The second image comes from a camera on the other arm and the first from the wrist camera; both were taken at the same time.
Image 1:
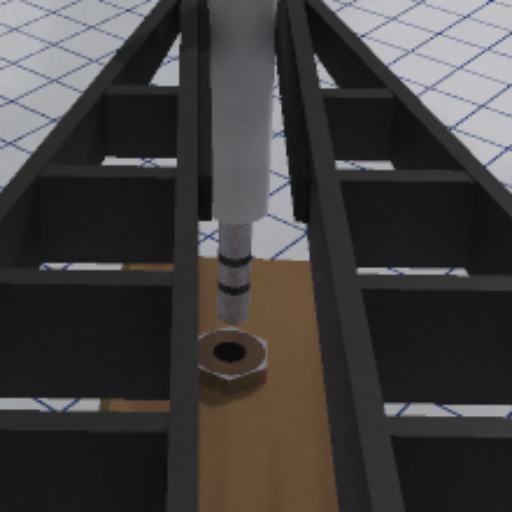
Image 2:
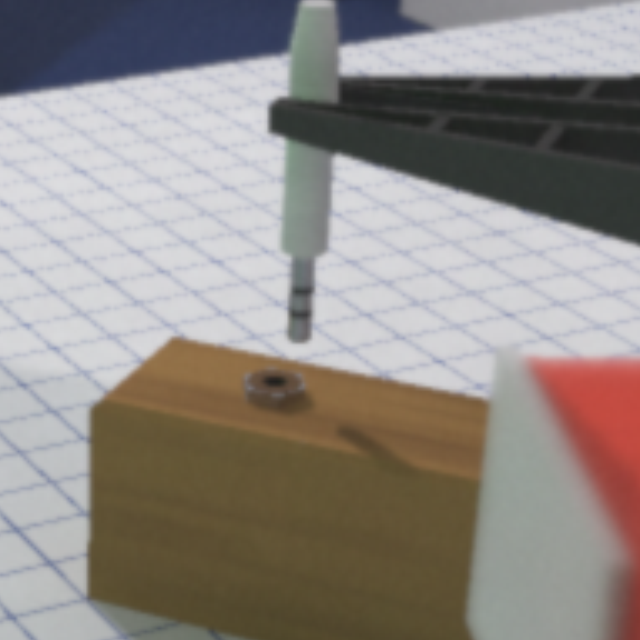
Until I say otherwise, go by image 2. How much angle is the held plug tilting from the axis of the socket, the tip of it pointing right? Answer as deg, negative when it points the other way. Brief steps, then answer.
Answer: Tip at (298, 340)
30 mm back along its center line: (310, 140)
If it were straight, that would be at (310, 140)
The difference has a component of 0.0 px left
At about 7.4 px/mm, that's 0.0 / 7.4 = 0.0 mm
Its top leans asin(0.0 / 30) = 0° that way
Answer: 0
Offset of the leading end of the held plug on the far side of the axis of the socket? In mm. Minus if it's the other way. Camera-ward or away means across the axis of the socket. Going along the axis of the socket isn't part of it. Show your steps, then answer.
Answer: Image 2: tip at (298, 340), socket at (274, 381)
Image 1: tip at (232, 317), socket at (229, 352)
Let g be the gap along the axis, d the offset away from image 2's camera, and s the offset to the right in image 2
s ≈ 3.1 mm
In image 2 it looks 6.0 mm out along the axis: 0.91 g + 0.42 d = 6.0
In image 1 it looks 0.2 mm across the axis (right is positive): 0.94 d + 0.35 s = 0.2
Solving: g = 7.0 mm, d = -0.9 mm
Answer: -0.9
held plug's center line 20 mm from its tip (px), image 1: (237, 156)
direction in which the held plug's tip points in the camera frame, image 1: [-0.01, 0.92, 0.40]
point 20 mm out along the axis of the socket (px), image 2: (281, 252)
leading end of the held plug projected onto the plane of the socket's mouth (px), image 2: (296, 385)
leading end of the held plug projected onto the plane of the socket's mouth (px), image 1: (231, 371)
